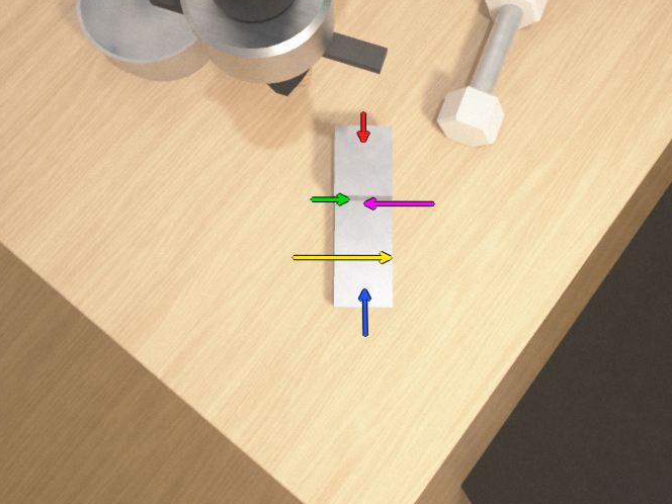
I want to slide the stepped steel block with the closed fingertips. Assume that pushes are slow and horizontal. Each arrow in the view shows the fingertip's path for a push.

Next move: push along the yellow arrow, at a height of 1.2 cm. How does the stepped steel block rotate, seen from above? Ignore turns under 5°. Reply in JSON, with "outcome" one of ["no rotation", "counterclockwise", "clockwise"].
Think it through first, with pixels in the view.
The push goes from [294, 257] to [389, 257].
In the view, it goes mostly right.
The center of mass is at [363, 202].
The push's line passes below the center of mass.
Pushing right, below the center of mass, turns it counterclockwise.
Answer: {"outcome": "counterclockwise"}
